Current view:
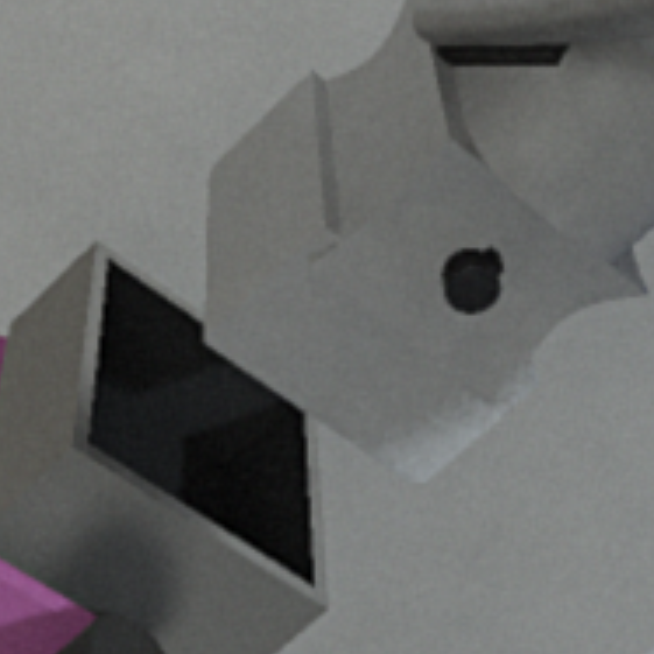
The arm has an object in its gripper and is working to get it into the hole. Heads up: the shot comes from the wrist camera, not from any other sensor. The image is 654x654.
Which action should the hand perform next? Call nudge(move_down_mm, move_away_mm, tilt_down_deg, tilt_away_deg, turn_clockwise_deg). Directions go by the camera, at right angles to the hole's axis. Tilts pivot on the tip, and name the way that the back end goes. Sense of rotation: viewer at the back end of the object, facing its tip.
nudge(0.0, 0.0, 0, 0, 0)

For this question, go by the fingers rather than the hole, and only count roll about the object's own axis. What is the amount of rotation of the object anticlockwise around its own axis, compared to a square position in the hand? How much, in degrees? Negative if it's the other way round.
0.0

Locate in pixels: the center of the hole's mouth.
[206, 415]

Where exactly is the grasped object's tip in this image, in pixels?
[304, 326]

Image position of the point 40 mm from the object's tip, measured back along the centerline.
[607, 49]

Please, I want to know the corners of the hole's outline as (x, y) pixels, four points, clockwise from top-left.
[107, 256], [304, 392], [315, 588], [87, 443]

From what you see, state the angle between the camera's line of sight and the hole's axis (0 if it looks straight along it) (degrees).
60.2 degrees

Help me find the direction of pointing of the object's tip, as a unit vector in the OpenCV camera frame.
[-0.69, 0.68, 0.24]

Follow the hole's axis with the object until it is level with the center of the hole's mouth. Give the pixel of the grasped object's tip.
[206, 415]
